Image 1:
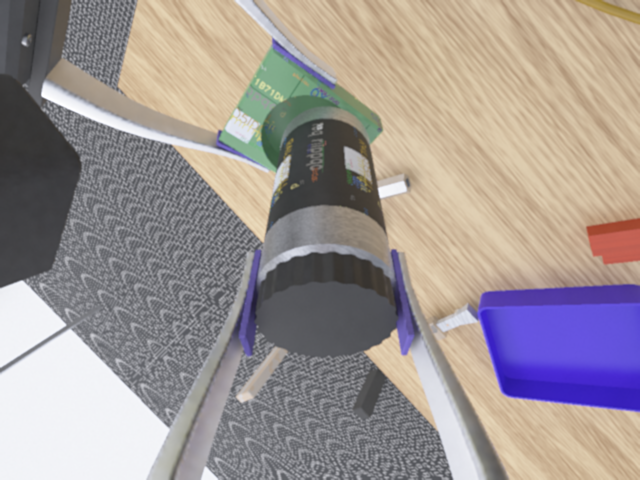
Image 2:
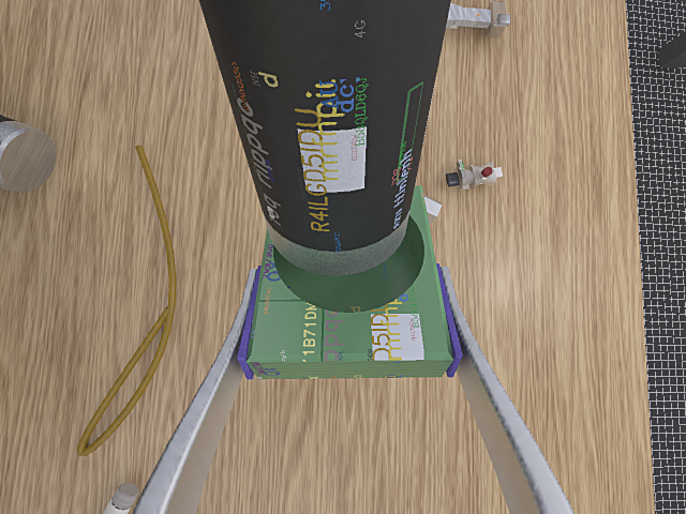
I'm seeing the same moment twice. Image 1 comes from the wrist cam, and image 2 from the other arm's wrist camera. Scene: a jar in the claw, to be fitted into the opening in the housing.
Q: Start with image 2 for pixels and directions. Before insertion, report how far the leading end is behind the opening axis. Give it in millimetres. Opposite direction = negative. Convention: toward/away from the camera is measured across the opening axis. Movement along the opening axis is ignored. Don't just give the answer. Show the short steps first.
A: Image 2: leading end at [337, 220], opening at [348, 244]
Image 1: leading end at [325, 147], opening at [307, 142]
Let g be the gap along the axis, d the offset away from image 2's camera, and s the offset to the right in image 2
s ≈ -3.8 mm
In image 2 it looks 9.1 mm out along the axis: 0.6 g + 0.8 d + 0.02 s = 9.1
In image 1 it looks 10.6 mm across the axis (right is positive): 0.87 d - 0.5 s = 10.6
Solving: g = 2.0 mm, d = 10.0 mm
Answer: 10.0

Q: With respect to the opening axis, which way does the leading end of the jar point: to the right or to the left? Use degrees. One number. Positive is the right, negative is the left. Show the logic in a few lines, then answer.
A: Leading end at [337, 220]
50 mm back along its center line: [331, 98]
If it were straight, that would be at [331, 98]
The difference has a component of 0.0 px to the left
At about 3.75 px/mm, that's 0.0 / 3.75 = 0.0 mm
Its back end leans asin(0.0 / 50) = 0° that way
Answer: 0
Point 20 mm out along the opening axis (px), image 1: [306, 160]
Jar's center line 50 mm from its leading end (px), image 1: [325, 201]
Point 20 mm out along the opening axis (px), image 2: [348, 207]
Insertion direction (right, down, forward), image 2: [0.01, 0.58, 0.82]
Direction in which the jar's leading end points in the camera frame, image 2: [0.01, 0.58, 0.82]
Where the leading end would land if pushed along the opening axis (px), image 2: [338, 223]
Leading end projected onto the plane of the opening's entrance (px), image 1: [325, 146]

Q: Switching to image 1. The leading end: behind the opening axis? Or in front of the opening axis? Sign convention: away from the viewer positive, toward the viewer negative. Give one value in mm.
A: 2.3

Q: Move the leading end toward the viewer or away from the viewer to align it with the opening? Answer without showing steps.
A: Toward
